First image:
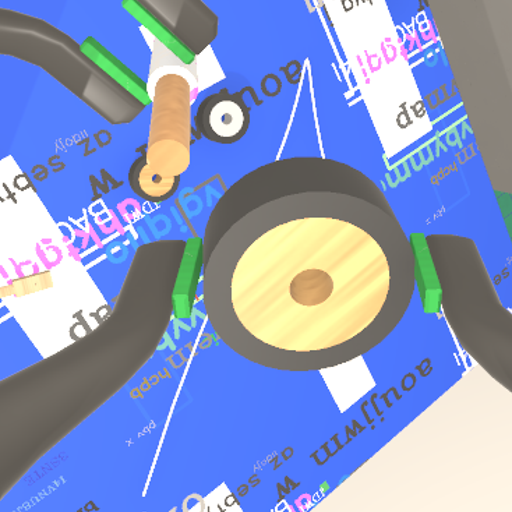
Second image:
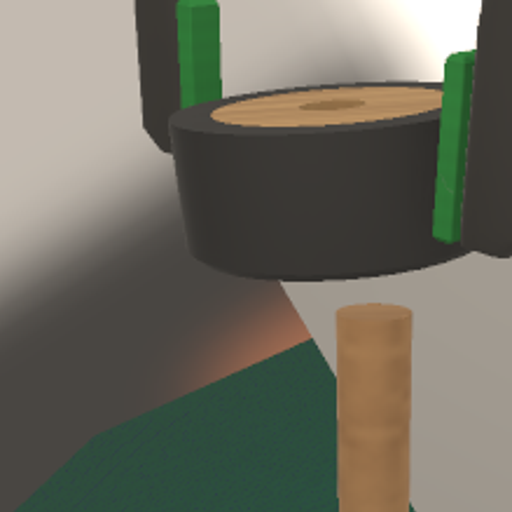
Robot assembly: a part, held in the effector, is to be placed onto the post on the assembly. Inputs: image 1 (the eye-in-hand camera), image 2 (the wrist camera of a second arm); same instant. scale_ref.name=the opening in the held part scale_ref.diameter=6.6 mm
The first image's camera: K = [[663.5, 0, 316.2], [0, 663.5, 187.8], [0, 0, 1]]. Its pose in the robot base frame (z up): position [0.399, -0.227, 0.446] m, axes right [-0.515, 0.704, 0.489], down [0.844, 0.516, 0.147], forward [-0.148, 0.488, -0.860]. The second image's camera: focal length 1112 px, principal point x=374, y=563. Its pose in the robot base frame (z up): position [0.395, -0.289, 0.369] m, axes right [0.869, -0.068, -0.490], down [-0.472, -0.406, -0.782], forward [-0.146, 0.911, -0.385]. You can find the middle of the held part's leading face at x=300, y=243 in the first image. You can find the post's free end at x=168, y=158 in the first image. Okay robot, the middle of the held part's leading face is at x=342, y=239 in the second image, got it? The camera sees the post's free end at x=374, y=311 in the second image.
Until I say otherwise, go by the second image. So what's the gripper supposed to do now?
Swing the part's tail end 4° right and 5° to the far side, pivoting on its leading end. Move the part 2.8 mm right and 25.6 mm to the near side. Then slide it straight on.
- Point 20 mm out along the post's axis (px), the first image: x=163, y=237
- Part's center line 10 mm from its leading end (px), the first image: x=309, y=277
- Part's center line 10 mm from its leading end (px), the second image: x=334, y=135
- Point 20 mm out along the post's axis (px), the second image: x=374, y=43
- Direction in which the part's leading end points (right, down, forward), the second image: [0.06, 0.86, 0.50]
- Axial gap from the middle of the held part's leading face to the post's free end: 1.6 mm
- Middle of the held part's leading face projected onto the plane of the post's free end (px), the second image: x=342, y=255
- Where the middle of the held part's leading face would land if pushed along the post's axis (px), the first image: x=299, y=237
